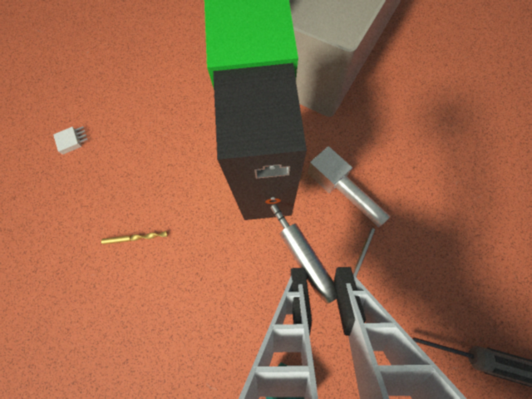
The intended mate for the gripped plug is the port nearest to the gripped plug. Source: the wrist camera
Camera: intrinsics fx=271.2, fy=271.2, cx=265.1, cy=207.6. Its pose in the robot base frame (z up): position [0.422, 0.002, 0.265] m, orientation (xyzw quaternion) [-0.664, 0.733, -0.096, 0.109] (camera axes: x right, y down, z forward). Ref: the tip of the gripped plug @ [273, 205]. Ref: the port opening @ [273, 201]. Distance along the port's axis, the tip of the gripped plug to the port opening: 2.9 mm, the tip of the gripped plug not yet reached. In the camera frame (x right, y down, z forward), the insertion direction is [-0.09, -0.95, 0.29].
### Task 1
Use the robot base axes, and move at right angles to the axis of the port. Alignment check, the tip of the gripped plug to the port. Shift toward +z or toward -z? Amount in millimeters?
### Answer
2.3 mm -z
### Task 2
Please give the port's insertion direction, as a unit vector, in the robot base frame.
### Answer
[1.00, 0.00, 0.00]
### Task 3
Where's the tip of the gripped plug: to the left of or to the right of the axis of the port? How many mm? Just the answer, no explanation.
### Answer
0.2 mm left
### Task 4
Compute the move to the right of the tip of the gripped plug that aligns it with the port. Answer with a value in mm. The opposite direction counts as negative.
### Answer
0.2
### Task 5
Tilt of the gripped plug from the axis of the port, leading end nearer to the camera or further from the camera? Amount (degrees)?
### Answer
2 deg nearer
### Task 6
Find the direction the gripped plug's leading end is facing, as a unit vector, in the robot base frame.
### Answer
[0.90, 0.43, 0.02]
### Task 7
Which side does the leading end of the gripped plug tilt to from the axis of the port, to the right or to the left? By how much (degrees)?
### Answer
25 deg left
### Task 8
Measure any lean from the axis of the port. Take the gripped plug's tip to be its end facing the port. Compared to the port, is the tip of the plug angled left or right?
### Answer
Left.
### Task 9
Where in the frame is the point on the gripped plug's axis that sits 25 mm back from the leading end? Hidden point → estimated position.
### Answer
[299, 248]
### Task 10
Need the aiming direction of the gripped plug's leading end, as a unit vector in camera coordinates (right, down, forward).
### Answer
[-0.51, -0.82, 0.25]
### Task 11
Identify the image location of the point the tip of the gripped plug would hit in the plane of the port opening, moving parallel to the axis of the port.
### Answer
[272, 199]
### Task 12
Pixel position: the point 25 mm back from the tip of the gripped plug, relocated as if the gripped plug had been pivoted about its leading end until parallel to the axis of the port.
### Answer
[278, 255]
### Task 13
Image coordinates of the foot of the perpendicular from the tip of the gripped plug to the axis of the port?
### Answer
[273, 206]
